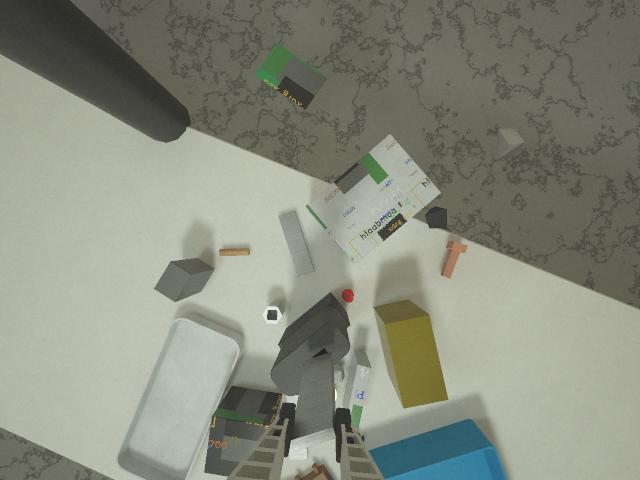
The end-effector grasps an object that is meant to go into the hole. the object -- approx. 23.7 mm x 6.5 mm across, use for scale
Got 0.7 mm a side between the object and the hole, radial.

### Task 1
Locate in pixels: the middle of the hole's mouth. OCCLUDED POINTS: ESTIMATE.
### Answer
[316, 359]

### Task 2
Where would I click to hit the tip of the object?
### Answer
[319, 359]

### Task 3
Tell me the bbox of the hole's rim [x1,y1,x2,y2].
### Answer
[302, 347, 329, 371]

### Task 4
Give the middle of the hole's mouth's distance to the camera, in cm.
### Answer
25.2 cm

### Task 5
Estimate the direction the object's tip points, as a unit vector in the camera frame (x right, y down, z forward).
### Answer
[0.03, 0.00, 1.00]

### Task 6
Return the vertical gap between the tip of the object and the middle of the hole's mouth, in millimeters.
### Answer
10

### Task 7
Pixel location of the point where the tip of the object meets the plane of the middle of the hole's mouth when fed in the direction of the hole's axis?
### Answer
[319, 354]

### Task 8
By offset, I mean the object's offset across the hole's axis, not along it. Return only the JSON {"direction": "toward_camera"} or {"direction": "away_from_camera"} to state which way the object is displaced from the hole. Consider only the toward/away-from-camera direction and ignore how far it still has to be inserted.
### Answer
{"direction": "toward_camera"}

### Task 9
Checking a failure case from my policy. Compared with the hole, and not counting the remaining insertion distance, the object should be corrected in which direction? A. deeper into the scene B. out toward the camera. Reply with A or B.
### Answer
A

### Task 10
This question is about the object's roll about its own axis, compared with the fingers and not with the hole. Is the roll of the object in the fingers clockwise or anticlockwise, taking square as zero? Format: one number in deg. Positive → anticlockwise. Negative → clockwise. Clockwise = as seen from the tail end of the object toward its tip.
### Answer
24

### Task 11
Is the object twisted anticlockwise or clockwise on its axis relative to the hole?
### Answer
Clockwise

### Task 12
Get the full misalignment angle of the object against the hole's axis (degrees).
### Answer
0

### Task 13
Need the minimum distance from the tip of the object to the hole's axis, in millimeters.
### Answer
6
